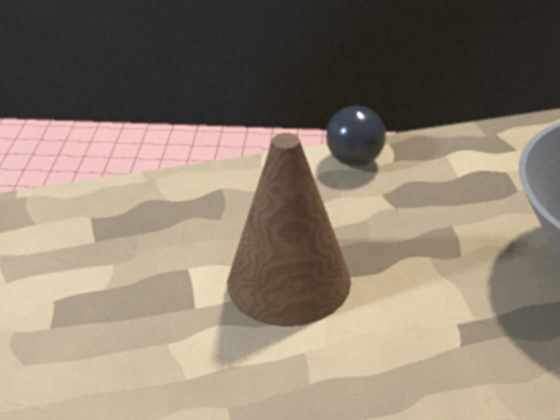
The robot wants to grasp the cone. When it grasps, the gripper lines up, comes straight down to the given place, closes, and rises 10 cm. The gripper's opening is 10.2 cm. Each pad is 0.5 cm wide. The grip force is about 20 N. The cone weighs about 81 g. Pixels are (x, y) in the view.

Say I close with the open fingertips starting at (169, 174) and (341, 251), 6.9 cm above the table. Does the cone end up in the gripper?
No.
